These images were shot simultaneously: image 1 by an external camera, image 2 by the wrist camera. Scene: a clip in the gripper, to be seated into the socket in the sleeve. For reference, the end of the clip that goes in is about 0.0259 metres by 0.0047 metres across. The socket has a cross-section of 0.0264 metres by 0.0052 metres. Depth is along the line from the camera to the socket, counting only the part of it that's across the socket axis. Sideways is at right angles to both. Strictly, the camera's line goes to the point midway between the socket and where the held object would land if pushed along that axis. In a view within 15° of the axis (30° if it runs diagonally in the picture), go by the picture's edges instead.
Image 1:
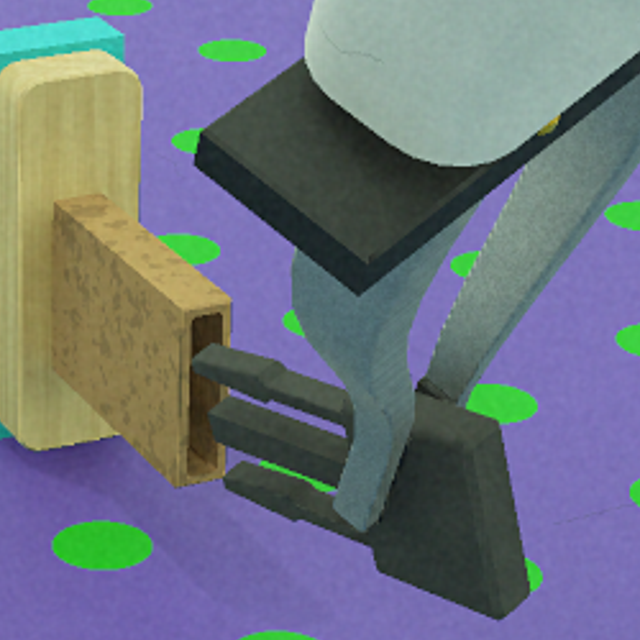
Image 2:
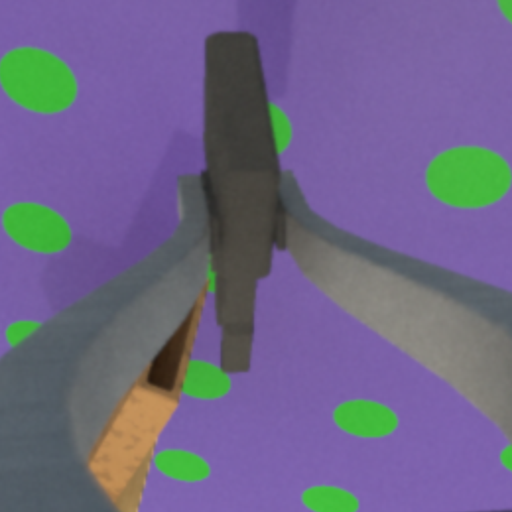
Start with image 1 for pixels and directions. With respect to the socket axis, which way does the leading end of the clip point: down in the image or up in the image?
Down
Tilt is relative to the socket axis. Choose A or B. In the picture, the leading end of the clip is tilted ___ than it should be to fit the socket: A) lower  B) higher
A
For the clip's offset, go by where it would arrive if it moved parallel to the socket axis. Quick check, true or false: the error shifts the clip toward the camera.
True
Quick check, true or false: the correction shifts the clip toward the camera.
False
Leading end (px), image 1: [219, 417]
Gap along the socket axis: 1.59 cm
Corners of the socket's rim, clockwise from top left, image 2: [177, 272], [202, 281], [172, 393], [145, 382]
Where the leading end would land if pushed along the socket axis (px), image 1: [170, 373]
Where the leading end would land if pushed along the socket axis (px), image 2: [198, 361]
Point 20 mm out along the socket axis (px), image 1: [268, 452]
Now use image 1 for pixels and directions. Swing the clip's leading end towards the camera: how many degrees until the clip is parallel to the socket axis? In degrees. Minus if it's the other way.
-10
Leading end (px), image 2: [228, 314]
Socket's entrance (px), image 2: [175, 329]
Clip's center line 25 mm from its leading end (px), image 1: [351, 466]
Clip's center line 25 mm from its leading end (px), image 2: [234, 220]
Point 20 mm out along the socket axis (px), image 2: [211, 267]
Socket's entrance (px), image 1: [204, 396]
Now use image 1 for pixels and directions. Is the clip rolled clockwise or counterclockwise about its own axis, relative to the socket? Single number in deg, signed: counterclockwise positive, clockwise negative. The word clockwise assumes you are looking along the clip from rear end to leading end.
+16
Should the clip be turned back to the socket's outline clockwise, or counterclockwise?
clockwise
